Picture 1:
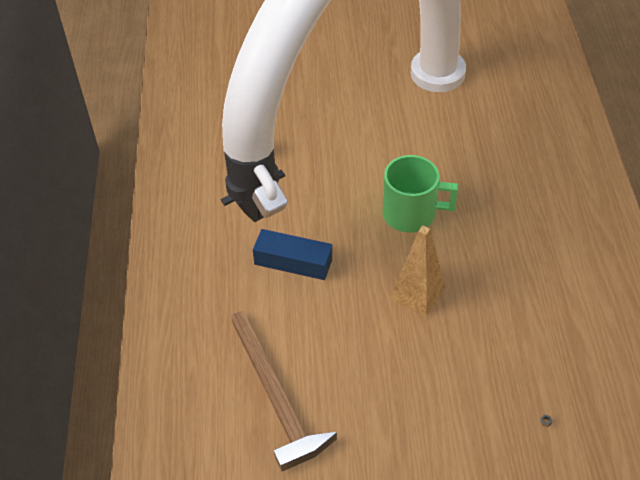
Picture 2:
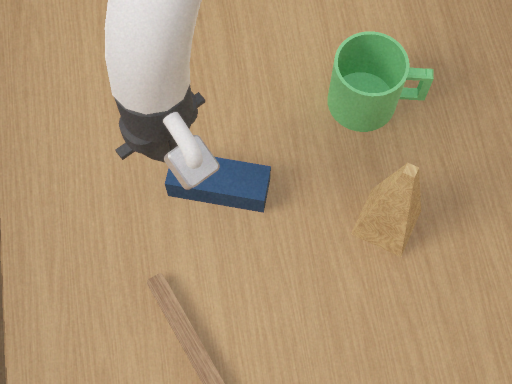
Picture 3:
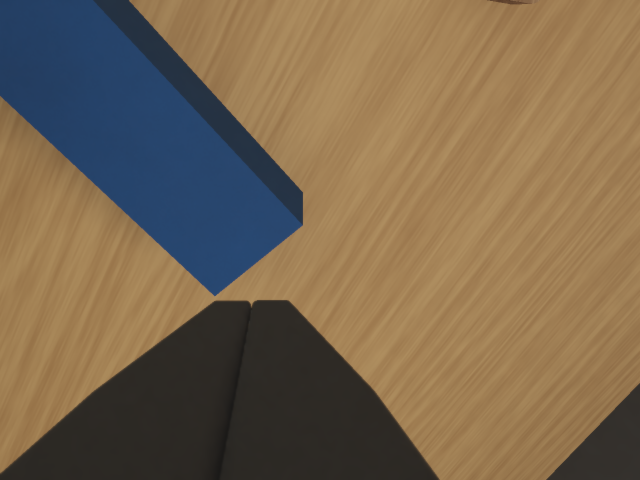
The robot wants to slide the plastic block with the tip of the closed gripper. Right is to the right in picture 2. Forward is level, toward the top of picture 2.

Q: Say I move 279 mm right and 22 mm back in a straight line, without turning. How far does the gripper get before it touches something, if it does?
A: About 205 mm
